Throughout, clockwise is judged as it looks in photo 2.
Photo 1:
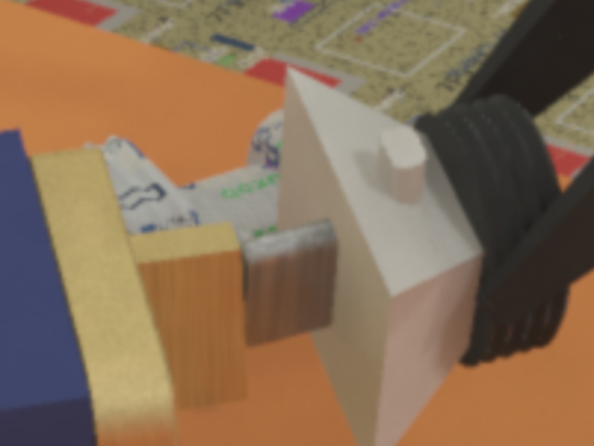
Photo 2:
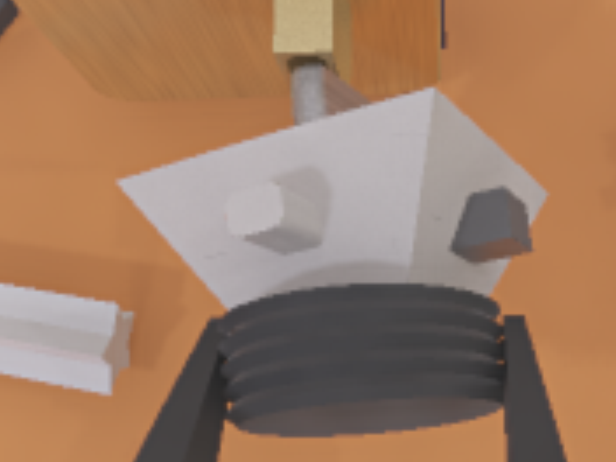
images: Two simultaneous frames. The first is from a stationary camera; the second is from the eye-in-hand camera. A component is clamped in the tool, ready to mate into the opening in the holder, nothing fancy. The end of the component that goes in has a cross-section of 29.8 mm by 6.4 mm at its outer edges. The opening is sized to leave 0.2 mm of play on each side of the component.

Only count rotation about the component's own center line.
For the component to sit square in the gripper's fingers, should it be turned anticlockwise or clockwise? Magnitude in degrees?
21 degrees clockwise
